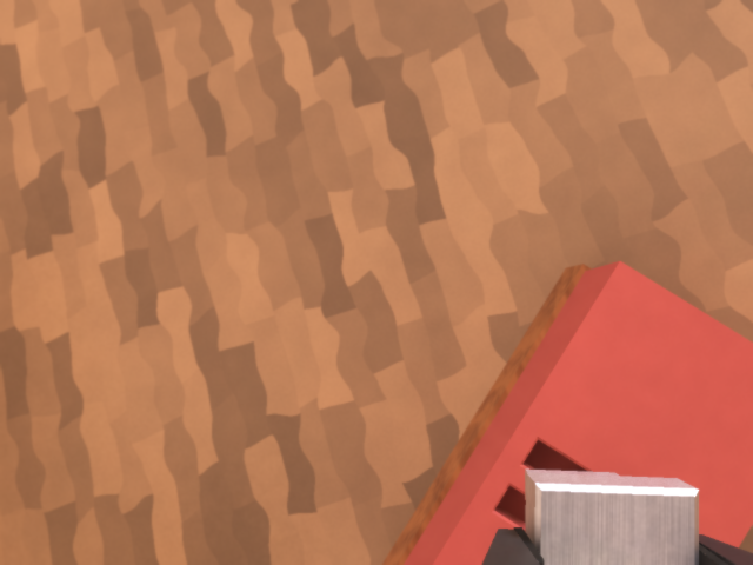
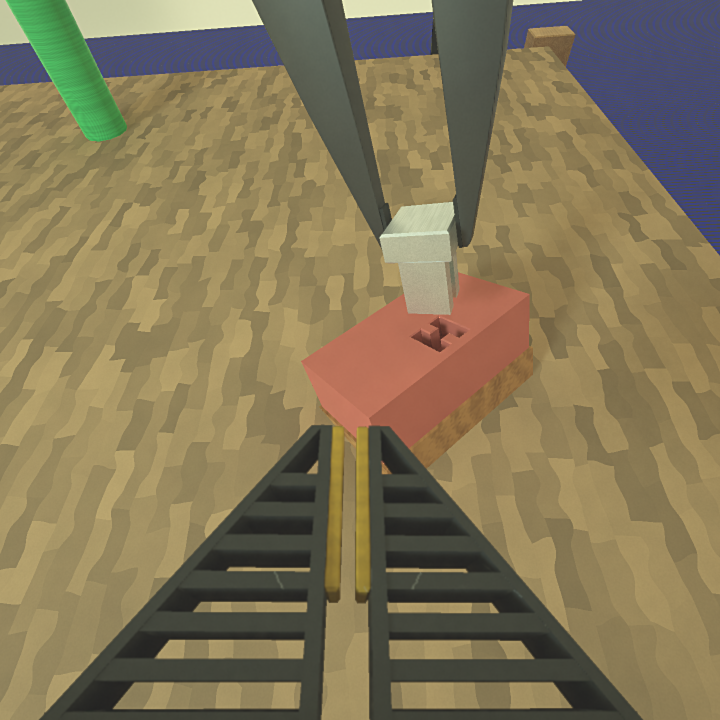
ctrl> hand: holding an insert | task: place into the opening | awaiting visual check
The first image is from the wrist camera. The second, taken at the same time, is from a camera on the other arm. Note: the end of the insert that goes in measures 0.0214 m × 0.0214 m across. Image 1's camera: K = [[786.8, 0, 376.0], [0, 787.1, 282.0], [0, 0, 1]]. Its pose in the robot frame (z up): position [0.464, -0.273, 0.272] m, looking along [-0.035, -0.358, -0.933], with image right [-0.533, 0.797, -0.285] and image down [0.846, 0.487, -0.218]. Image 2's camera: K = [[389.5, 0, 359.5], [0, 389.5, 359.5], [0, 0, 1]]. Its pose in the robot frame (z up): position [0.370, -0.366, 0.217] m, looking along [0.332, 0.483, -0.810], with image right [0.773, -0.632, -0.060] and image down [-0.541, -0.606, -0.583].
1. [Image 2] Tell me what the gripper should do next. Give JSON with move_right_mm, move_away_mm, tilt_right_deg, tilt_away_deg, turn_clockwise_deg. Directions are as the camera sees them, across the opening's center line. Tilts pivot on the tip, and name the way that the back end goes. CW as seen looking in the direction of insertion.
{"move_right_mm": 0.1, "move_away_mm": 0.1, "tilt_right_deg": -1, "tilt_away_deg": 1, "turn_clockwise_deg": 31}
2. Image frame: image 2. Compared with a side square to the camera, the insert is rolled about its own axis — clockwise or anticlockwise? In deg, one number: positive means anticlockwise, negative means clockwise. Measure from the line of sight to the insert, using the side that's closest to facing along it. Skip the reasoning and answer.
-18.5
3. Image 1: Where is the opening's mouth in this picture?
(552, 497)
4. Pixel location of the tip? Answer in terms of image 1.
(569, 516)
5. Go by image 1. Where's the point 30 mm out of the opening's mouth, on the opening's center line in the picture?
(578, 526)
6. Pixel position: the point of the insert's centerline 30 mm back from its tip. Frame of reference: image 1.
(599, 549)
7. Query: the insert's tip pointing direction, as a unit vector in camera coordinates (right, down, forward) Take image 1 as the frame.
[0.05, 0.07, 1.00]
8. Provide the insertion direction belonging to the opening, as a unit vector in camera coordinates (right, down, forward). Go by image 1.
[0.02, 0.06, 1.00]
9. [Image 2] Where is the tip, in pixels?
(434, 301)
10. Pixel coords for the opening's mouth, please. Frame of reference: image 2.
(439, 332)
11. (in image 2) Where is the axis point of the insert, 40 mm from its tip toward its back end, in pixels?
(423, 226)
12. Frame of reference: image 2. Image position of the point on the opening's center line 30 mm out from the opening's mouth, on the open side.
(431, 284)
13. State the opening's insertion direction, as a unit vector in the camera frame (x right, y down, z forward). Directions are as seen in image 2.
[0.25, 0.74, 0.62]
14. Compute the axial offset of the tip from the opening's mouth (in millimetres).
20.3 mm
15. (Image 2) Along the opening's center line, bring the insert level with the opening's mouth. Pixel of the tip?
(439, 332)
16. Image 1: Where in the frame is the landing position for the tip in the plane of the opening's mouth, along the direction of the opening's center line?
(552, 497)
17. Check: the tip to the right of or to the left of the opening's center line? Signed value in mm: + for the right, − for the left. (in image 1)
0.0
